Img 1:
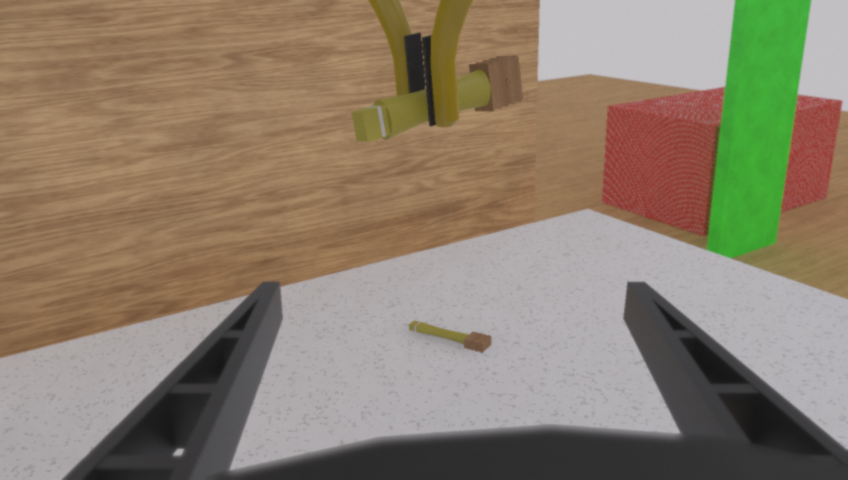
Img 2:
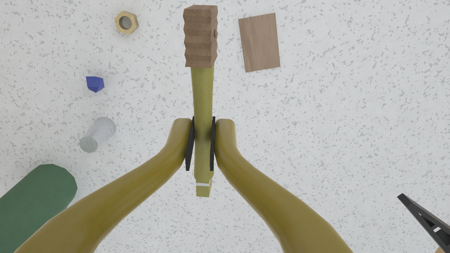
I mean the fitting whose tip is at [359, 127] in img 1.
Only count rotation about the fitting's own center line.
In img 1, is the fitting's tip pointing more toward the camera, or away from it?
toward
